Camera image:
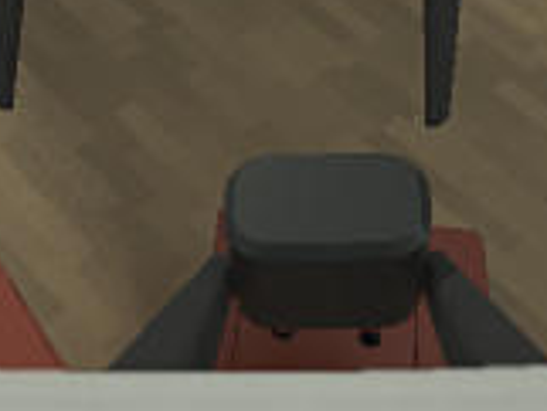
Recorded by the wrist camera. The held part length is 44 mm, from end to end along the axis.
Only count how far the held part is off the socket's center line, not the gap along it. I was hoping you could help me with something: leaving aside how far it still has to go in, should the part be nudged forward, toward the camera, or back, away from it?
back
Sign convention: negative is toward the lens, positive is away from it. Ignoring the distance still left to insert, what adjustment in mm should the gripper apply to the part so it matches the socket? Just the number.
1.6
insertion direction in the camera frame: [-0.15, 0.59, 0.79]
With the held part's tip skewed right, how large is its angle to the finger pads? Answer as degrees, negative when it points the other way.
0
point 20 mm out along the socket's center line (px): (341, 286)
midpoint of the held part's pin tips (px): (329, 325)
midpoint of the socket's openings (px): (327, 333)
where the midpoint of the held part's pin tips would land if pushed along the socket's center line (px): (324, 339)
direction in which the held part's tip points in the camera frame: [0.01, 0.60, 0.80]
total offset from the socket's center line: 1.6 mm
